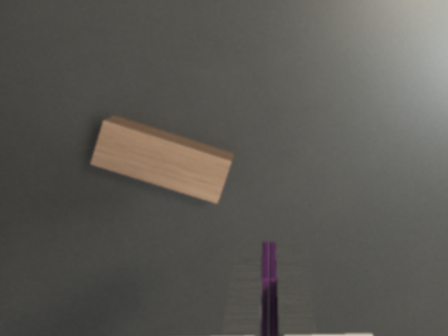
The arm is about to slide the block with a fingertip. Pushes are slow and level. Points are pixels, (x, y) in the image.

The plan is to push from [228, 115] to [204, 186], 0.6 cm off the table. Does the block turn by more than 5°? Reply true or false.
true
